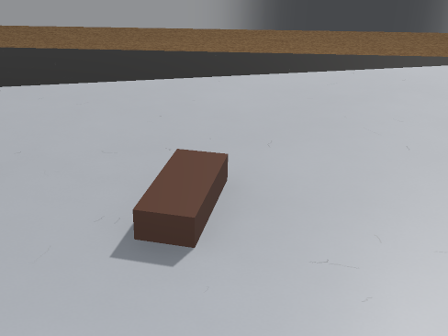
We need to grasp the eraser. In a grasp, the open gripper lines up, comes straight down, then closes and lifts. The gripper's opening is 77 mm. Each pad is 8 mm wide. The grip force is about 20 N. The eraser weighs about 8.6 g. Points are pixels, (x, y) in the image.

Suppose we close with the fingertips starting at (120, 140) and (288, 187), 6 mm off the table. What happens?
It slips out as the fingers close.
